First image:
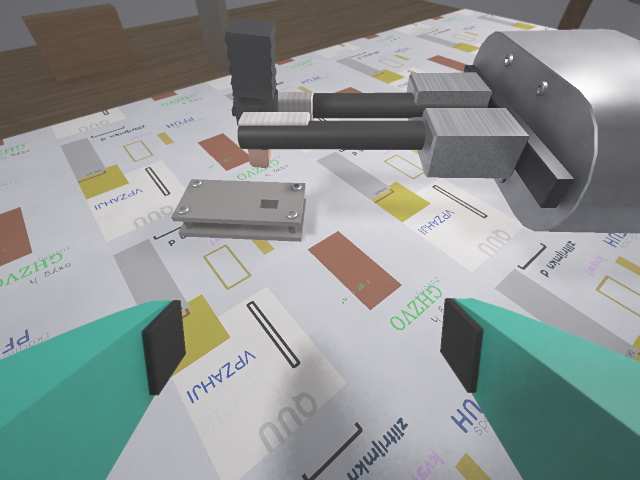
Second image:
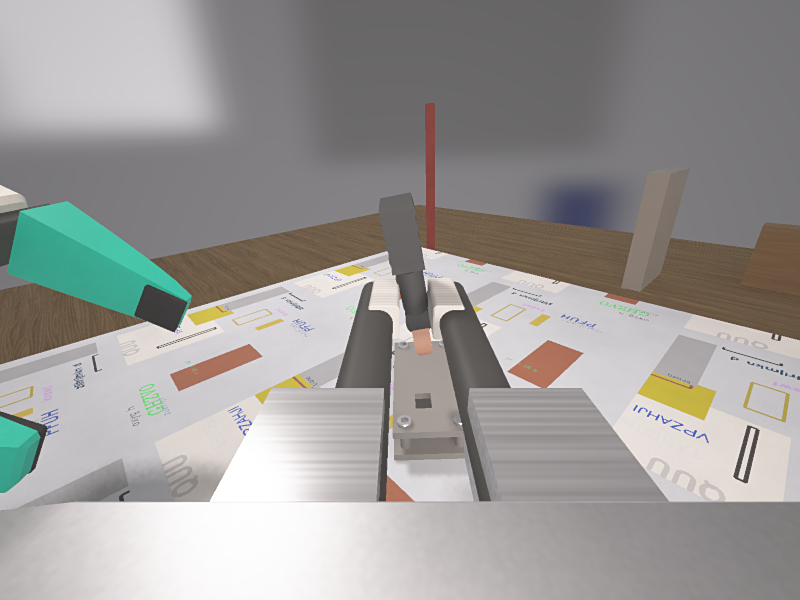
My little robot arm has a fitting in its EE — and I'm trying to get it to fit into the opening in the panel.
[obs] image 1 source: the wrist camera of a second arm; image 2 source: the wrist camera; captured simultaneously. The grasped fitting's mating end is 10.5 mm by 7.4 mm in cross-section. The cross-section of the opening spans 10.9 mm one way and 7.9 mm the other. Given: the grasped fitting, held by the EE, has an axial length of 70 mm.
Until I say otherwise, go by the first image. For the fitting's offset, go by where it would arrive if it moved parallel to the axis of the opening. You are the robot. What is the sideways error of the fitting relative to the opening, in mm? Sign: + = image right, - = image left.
-1.3 mm
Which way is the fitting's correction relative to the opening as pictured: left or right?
Right
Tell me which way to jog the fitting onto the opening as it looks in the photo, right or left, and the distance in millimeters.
Right, 1.3 millimeters
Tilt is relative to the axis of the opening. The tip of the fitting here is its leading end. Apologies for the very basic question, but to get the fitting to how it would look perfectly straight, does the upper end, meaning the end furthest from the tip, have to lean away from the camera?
Yes
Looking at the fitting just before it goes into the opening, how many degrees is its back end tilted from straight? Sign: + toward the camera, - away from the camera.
+10°
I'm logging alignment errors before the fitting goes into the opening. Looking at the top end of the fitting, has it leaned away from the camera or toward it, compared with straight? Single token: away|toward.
toward
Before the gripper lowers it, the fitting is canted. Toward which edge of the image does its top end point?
Right
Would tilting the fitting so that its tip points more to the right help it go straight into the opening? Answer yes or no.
yes
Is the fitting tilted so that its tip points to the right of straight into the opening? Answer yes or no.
no
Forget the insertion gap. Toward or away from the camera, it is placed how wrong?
Too far away from the camera
